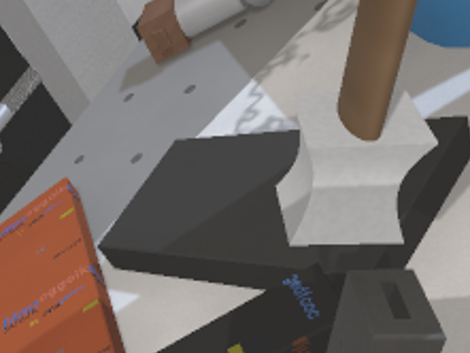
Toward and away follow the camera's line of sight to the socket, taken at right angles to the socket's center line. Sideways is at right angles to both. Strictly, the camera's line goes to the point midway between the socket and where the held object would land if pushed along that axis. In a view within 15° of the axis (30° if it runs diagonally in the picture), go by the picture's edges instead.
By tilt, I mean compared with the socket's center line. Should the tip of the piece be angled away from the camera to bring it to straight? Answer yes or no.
no
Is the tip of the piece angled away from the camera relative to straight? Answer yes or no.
yes
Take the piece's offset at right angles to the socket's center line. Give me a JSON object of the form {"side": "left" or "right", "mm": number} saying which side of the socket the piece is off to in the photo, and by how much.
{"side": "left", "mm": 9}
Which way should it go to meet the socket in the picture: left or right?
Right
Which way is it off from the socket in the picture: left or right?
Left
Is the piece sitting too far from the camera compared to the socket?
Yes
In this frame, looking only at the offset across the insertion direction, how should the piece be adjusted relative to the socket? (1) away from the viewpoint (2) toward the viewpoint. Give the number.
2
